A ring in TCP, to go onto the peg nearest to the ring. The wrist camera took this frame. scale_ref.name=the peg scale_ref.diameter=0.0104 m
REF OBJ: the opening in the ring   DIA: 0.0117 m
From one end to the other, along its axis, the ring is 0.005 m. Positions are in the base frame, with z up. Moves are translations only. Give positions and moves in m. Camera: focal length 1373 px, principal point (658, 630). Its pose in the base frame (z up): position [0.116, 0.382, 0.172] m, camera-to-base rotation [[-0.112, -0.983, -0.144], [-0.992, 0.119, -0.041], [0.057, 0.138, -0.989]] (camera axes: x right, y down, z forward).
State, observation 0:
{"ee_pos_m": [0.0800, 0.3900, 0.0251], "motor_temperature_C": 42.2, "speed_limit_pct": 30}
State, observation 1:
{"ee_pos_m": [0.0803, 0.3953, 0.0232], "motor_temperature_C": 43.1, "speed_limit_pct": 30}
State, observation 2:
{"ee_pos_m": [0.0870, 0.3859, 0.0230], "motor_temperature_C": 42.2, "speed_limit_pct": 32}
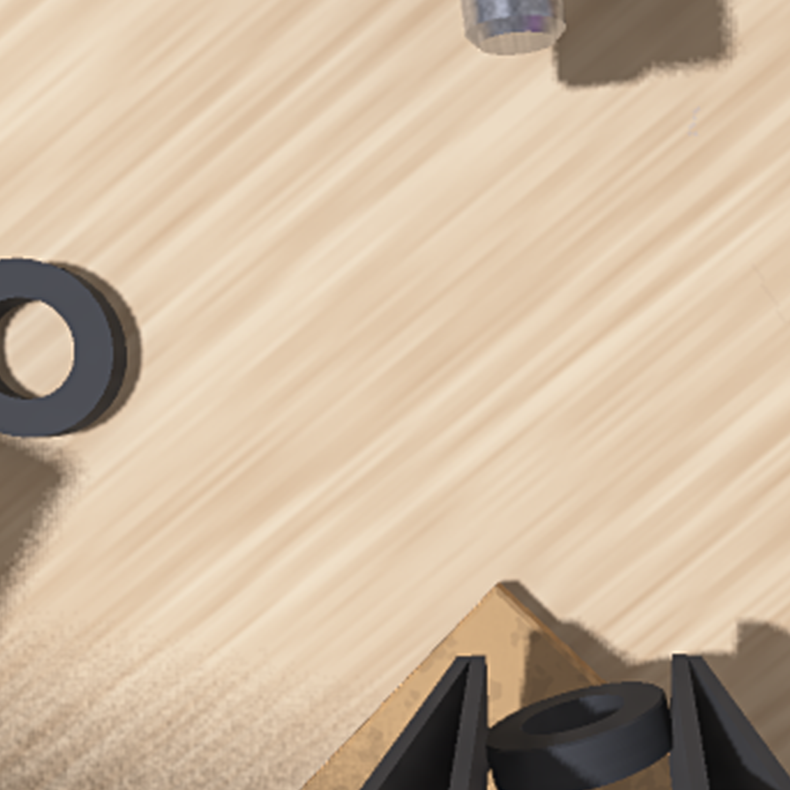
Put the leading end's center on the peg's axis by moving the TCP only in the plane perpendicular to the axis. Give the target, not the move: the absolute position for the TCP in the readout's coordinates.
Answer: [0.0870, 0.3832, 0.0220]
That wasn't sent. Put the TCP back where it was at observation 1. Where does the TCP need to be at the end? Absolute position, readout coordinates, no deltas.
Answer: [0.0803, 0.3953, 0.0232]
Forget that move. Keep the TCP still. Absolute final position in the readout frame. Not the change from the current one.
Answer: [0.0870, 0.3859, 0.0230]
